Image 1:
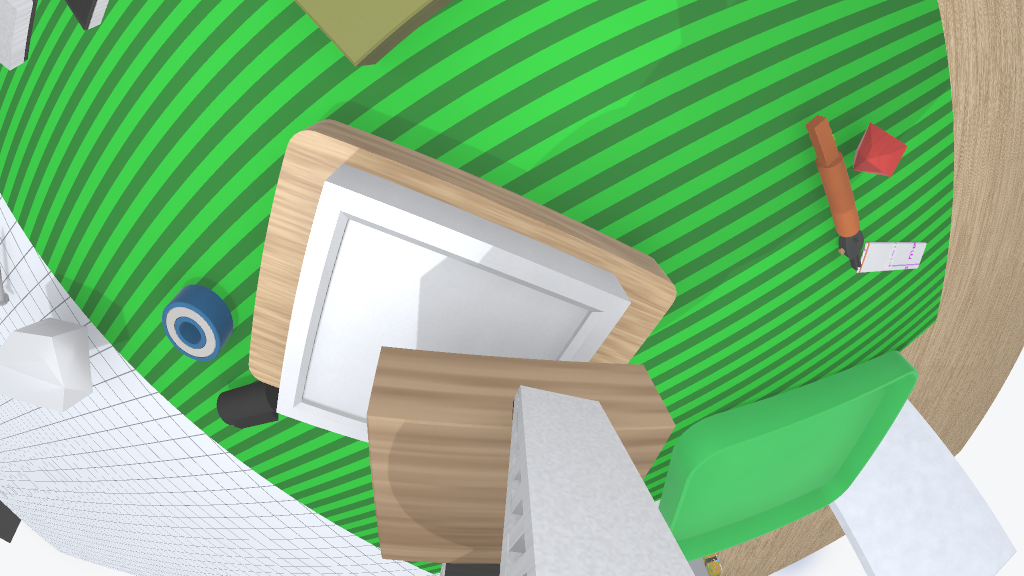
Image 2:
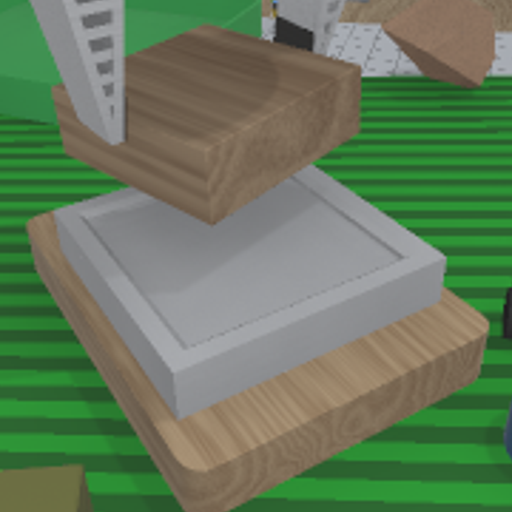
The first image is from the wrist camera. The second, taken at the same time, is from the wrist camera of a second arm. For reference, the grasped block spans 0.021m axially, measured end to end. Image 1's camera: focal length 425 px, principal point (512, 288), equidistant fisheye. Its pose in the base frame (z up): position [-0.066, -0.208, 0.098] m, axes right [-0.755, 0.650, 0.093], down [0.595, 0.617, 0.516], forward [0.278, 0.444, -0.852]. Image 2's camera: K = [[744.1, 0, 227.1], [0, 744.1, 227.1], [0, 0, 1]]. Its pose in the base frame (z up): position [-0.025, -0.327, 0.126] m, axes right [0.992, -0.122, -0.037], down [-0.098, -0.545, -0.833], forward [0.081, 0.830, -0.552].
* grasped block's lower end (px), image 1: (499, 445)
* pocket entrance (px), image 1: (430, 368)
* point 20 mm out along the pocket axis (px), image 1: (425, 425)
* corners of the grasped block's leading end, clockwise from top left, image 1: (381, 344), (642, 363), (575, 503), (387, 498)
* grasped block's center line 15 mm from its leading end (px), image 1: (504, 493)
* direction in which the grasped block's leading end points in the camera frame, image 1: [-0.11, -0.49, 0.87]
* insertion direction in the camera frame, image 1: [-0.09, -0.52, 0.85]
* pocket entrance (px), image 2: (237, 232)
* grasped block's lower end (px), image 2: (211, 144)
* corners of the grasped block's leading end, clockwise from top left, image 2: (65, 154), (211, 84), (359, 134), (211, 227)
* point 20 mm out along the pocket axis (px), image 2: (235, 167)
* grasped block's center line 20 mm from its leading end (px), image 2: (205, 77)
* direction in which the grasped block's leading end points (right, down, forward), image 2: [0.07, 0.82, 0.57]
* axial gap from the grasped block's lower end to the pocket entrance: 16.3 mm
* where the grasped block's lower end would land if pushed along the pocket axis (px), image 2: (214, 194)
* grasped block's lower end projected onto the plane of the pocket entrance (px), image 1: (495, 400)
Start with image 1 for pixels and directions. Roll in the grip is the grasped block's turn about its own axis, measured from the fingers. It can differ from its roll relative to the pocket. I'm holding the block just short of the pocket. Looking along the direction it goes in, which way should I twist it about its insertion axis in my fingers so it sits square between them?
Clockwise
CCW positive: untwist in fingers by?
-7°
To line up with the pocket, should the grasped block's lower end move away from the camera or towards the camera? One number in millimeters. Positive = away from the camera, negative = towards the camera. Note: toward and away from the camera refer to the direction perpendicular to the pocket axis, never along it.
-12.2
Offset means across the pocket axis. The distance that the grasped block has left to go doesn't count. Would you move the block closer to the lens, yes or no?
Yes
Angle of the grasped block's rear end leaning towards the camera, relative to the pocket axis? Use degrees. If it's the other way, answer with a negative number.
2
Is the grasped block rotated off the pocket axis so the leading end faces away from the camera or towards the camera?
away
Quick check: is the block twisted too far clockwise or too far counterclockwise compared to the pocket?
counterclockwise
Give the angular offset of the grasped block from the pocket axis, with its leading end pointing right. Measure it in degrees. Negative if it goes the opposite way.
-1
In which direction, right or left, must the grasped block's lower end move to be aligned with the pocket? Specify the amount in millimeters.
left, 17.7 mm
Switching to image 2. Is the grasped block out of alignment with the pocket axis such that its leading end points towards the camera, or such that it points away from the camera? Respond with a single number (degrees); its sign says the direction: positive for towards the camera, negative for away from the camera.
-1
